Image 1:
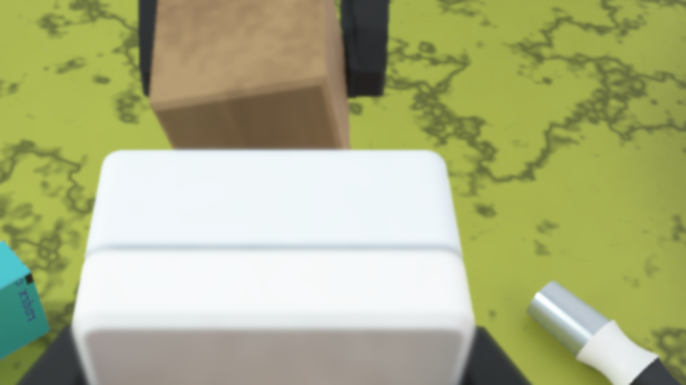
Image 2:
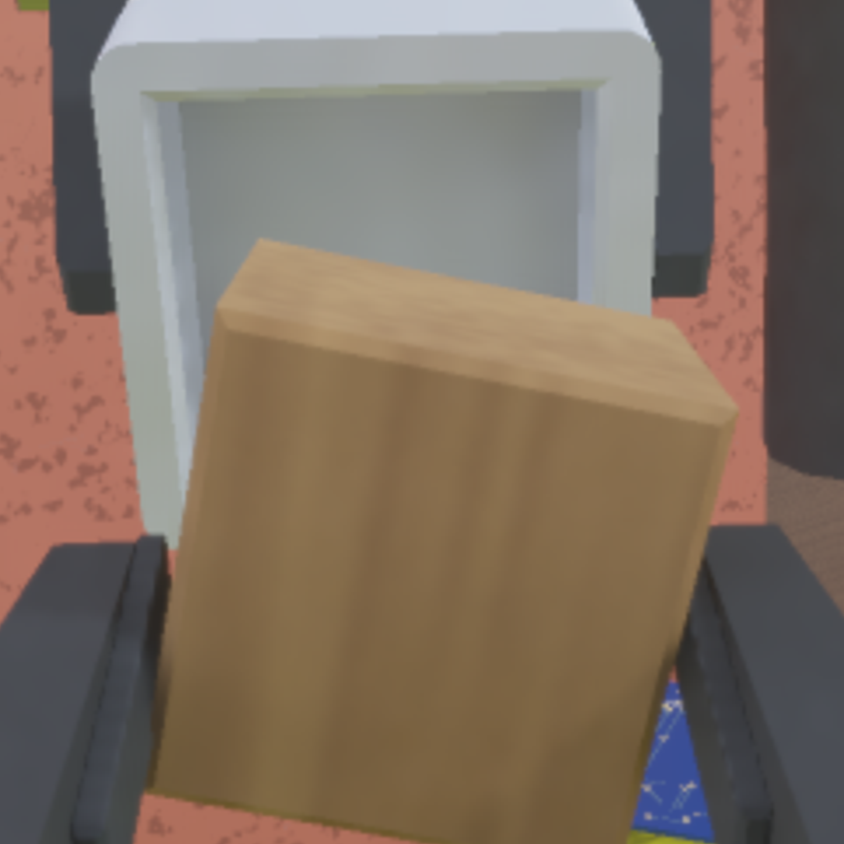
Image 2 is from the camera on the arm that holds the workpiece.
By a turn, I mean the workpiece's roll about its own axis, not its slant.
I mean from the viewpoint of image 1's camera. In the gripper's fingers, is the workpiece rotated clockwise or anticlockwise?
Anticlockwise
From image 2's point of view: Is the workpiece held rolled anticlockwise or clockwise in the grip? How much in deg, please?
13° clockwise
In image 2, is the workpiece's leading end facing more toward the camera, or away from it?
Away
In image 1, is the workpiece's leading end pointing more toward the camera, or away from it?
Toward
